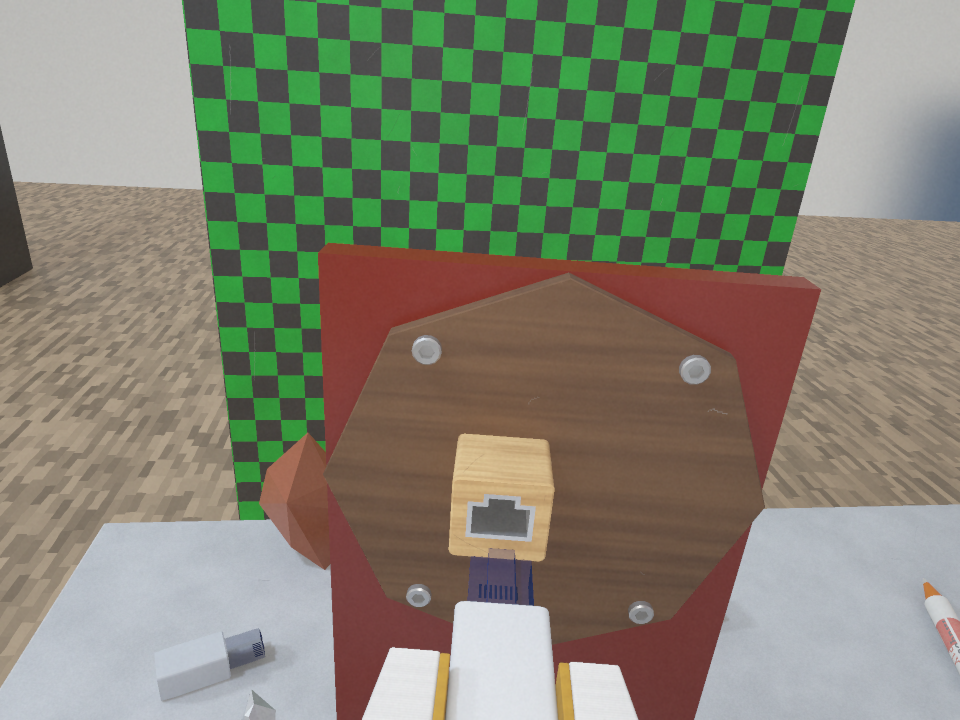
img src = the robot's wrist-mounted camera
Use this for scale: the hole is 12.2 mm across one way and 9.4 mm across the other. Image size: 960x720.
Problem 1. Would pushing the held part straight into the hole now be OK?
Yes. It's lined up and straight, so push it straight in.
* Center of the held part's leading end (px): (499, 570)
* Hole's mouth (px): (500, 521)
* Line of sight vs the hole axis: 38 degrees
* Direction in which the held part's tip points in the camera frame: [0.03, -0.41, 0.91]
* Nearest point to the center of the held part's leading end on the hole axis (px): (499, 570)
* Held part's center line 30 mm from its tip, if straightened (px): (497, 711)
